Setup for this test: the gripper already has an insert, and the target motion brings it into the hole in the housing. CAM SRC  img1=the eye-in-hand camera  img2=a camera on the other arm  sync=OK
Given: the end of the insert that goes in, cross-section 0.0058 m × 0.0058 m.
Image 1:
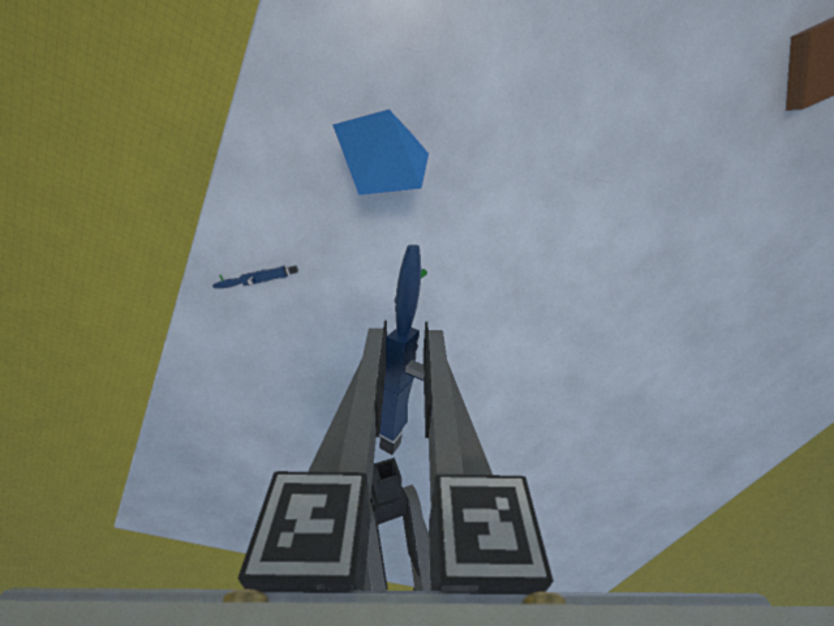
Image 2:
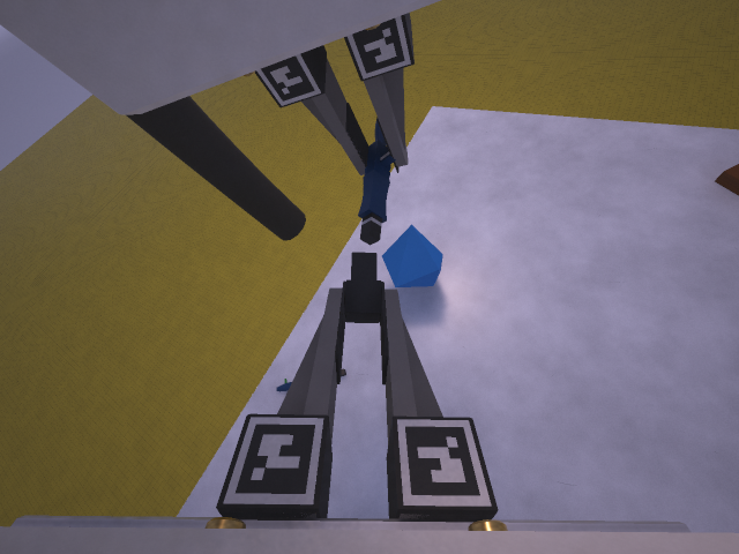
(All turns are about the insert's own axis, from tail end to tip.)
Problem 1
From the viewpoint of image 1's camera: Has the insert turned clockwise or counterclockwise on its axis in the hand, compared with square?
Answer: Clockwise

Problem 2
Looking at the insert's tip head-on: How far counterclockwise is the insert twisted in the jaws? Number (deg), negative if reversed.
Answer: 29

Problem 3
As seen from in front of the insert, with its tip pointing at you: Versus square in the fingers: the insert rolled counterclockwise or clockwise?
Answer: Counterclockwise
